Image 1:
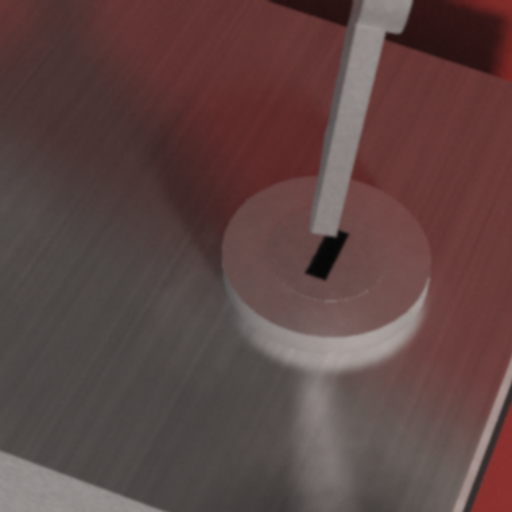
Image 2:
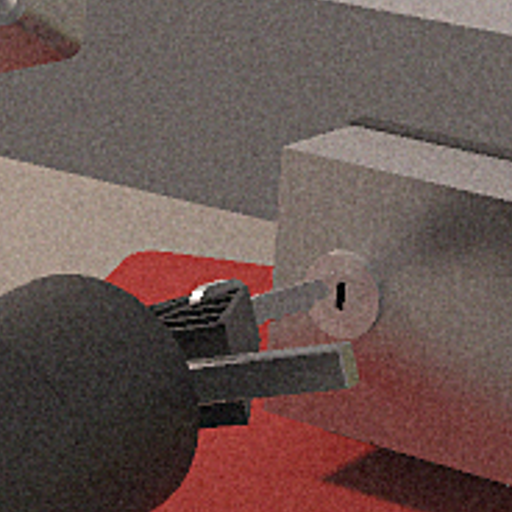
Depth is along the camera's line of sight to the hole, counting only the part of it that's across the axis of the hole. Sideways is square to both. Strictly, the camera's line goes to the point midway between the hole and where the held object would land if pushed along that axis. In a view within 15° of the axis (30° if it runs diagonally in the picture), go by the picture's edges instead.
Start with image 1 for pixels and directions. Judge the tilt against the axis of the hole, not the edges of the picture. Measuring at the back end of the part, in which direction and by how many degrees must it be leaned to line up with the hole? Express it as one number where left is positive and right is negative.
+5.8°
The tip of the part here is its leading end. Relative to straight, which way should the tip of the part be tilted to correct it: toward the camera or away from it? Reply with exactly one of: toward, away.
toward
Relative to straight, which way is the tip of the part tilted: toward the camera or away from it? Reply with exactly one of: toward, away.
away
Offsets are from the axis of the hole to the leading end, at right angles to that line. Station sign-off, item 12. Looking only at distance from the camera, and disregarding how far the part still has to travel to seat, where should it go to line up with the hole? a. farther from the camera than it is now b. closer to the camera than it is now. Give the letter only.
a
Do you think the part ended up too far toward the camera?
Yes
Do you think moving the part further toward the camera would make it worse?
Yes
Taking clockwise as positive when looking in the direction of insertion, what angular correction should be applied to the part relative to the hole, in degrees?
18.7°
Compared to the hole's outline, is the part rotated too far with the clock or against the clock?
against
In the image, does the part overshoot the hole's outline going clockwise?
No.
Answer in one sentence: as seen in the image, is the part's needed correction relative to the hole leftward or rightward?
Its needed correction is rightward.
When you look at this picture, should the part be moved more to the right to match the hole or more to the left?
right
